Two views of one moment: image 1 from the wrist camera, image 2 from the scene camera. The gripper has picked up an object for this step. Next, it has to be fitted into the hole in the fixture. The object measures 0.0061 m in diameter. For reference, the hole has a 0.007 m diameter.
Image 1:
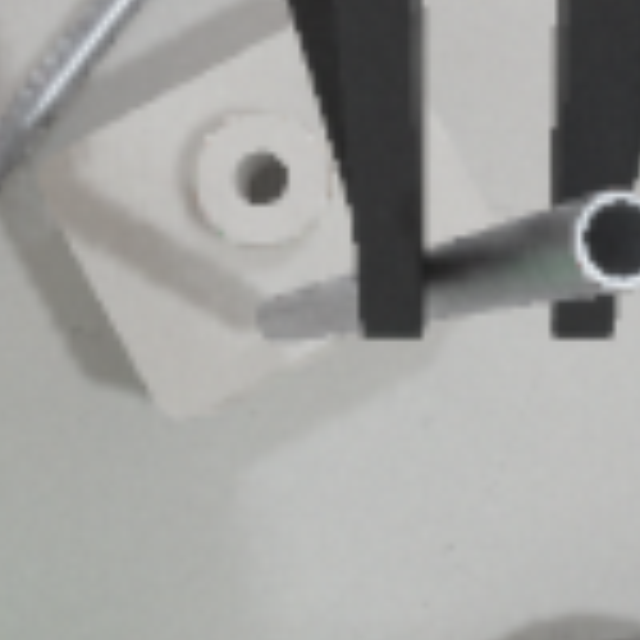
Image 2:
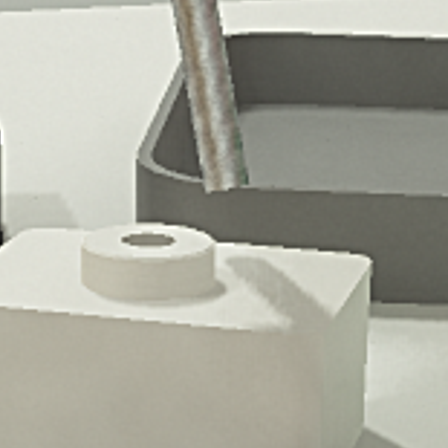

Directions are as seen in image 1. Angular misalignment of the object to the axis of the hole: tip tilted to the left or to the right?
left

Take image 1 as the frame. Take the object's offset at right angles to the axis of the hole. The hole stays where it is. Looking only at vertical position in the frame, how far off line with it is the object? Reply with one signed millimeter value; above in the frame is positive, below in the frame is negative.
-18 mm

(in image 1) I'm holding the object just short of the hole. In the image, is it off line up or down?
down

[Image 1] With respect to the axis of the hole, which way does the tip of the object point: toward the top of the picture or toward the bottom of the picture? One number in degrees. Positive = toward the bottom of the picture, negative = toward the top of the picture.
0

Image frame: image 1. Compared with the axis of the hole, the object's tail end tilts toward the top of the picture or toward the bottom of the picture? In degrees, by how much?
0°

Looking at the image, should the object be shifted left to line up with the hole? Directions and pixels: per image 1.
Yes

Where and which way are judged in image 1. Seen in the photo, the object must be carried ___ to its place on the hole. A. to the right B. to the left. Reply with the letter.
B

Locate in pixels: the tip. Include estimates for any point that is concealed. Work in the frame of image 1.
x=280, y=319

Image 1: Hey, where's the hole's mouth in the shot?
x=261, y=178

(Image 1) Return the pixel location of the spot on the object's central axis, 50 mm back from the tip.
x=361, y=300

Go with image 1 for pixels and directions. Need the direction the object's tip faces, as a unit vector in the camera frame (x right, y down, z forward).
[-0.28, 0.04, 0.96]

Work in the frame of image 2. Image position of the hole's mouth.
x=148, y=240

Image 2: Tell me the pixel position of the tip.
x=227, y=187

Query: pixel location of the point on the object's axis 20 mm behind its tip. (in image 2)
x=201, y=39

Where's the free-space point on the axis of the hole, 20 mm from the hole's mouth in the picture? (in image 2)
x=150, y=85

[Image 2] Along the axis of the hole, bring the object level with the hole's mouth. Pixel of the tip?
x=226, y=212

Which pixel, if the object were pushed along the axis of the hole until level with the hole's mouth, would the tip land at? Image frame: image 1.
x=283, y=320
